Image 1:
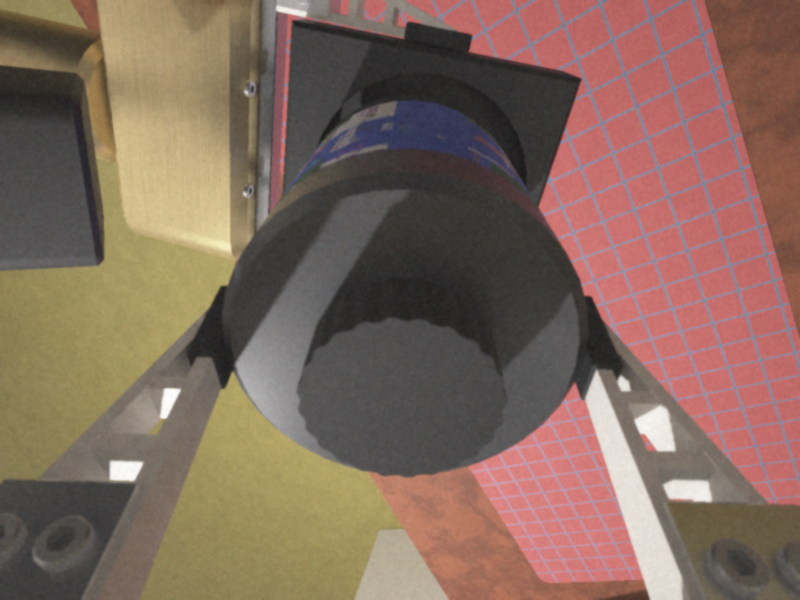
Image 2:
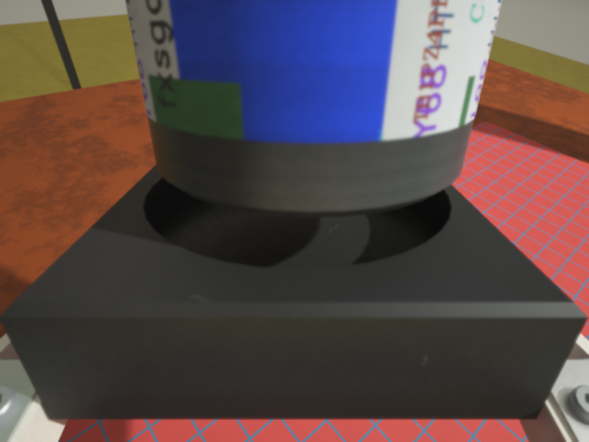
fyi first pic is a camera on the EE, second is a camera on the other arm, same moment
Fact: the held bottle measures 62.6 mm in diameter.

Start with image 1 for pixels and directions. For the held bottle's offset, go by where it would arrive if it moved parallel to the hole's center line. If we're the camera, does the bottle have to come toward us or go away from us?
toward us

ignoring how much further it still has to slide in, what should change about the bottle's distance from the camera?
make it closer

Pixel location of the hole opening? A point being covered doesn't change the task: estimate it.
[418, 190]

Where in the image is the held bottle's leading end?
[409, 203]

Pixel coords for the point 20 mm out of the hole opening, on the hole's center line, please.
[418, 212]

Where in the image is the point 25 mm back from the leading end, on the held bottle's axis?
[407, 235]

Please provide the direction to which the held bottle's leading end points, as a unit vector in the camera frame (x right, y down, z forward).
[0.03, -0.52, 0.86]

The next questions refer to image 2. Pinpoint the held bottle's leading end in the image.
[307, 158]

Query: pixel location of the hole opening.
[297, 186]

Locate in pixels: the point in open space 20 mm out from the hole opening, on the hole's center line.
[297, 97]

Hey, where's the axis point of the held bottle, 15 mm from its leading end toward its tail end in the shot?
[308, 85]

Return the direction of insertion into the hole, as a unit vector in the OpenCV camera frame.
[0.00, 0.88, 0.47]

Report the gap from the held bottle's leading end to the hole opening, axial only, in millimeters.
7.6

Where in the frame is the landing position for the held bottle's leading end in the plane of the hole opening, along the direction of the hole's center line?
[306, 190]

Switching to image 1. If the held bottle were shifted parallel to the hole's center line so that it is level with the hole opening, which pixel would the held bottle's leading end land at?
[409, 196]
